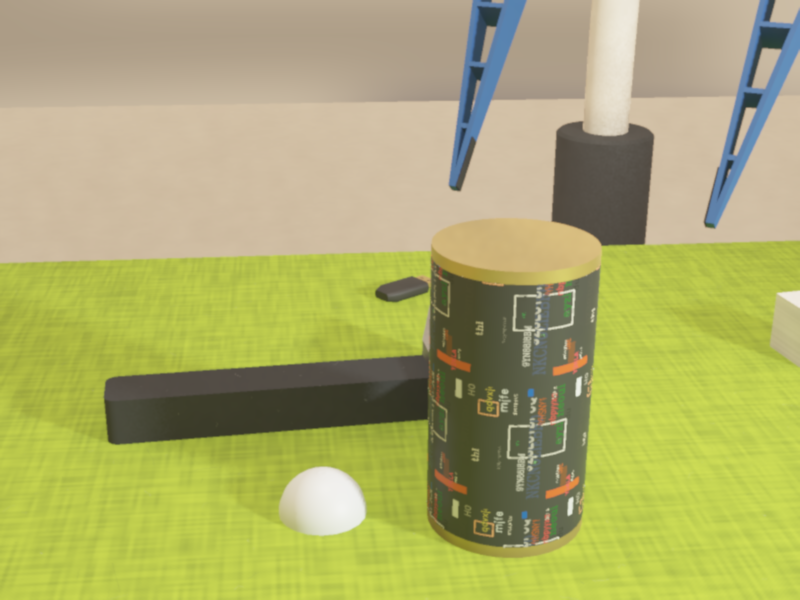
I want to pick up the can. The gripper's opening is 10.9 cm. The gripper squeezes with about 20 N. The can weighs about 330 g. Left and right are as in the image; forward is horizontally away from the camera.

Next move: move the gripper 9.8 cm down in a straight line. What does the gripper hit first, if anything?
The hammer
